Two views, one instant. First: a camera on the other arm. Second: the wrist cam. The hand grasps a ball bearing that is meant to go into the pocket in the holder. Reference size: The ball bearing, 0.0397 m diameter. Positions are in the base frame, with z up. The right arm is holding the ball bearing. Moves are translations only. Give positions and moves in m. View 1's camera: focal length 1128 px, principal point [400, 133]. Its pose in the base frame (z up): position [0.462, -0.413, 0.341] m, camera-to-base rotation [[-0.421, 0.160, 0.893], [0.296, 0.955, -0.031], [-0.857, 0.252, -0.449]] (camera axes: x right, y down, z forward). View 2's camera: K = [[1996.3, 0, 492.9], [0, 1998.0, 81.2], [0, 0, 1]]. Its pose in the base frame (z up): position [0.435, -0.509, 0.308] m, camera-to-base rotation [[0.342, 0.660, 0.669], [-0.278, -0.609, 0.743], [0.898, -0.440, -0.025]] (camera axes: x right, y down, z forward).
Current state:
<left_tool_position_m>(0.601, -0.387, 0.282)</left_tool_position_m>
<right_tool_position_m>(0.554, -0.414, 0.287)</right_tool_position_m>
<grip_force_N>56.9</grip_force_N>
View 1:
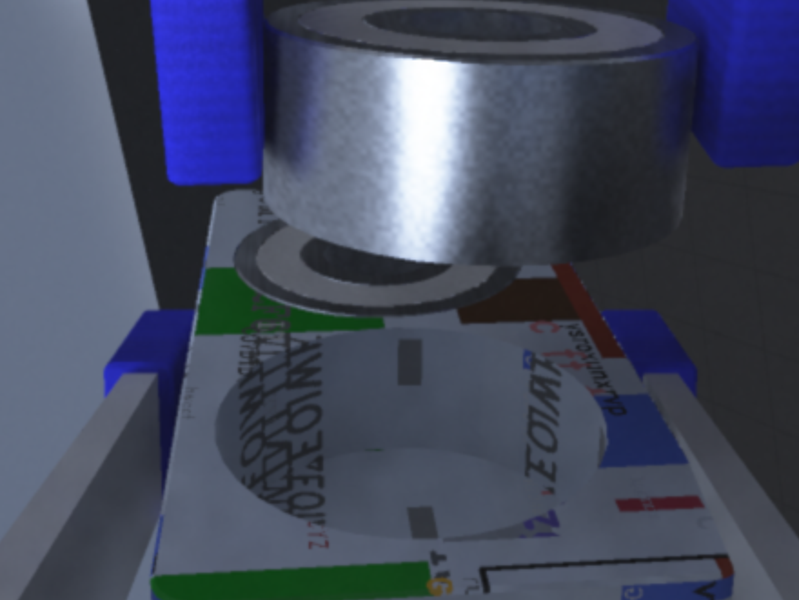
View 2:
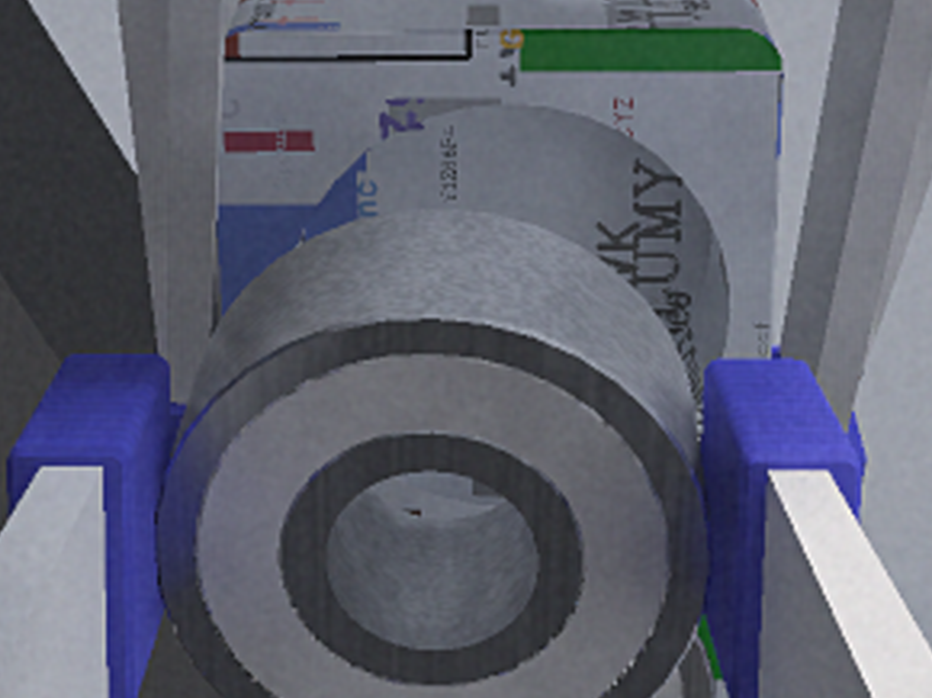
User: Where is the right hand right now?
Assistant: (0.554, -0.414, 0.287)

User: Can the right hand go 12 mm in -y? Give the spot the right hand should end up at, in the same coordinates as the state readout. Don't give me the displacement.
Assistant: (0.554, -0.426, 0.287)
